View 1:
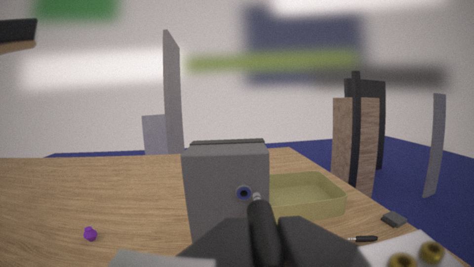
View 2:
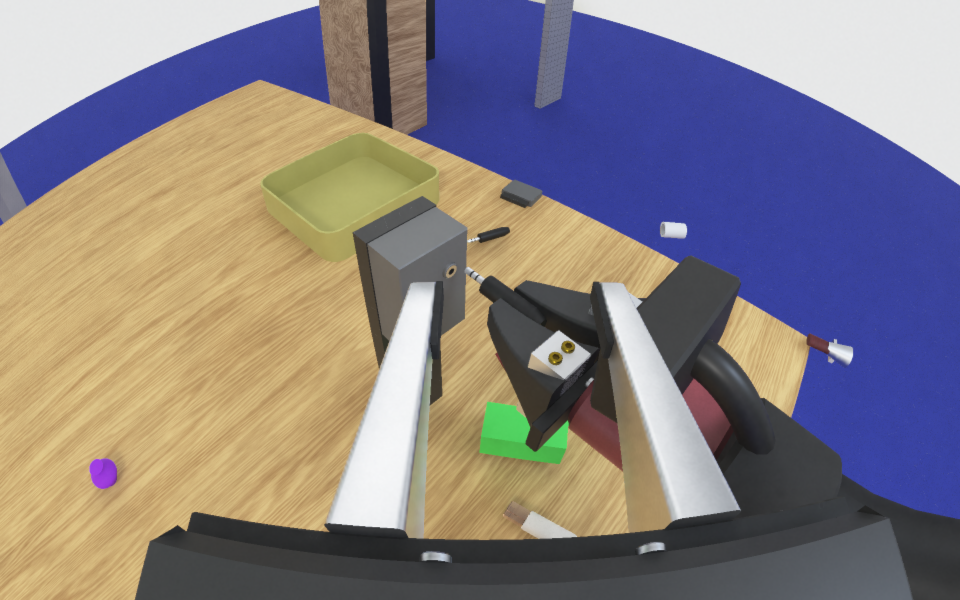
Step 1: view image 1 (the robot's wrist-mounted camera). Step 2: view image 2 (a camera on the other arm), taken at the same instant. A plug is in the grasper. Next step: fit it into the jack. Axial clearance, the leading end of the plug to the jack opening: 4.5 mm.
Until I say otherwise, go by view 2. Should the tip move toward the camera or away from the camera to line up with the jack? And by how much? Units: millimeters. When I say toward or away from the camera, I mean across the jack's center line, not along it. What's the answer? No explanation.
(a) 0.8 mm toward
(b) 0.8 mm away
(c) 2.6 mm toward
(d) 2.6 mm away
c
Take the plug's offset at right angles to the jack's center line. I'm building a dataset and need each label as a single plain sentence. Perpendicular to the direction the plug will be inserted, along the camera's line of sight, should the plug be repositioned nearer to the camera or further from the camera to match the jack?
It should be repositioned nearer to the camera.
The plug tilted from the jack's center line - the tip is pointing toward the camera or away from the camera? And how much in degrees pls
1° toward
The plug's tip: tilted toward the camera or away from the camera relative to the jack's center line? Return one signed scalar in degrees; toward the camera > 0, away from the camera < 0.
1
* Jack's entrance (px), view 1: (243, 193)
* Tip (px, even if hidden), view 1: (256, 195)
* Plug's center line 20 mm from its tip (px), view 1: (260, 218)
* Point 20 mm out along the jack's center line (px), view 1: (244, 214)
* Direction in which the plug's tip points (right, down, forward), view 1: [0.00, -0.17, 0.99]
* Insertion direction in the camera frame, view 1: [0.01, -0.15, 0.99]
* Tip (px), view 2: (466, 269)
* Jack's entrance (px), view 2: (451, 271)
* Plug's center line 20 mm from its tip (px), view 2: (495, 291)
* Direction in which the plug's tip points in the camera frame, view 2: [-0.71, -0.54, 0.44]
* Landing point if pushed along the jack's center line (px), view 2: (459, 264)
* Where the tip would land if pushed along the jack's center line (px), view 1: (255, 191)
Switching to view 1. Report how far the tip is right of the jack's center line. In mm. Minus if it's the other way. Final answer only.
5.8
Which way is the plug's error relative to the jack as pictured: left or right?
Right
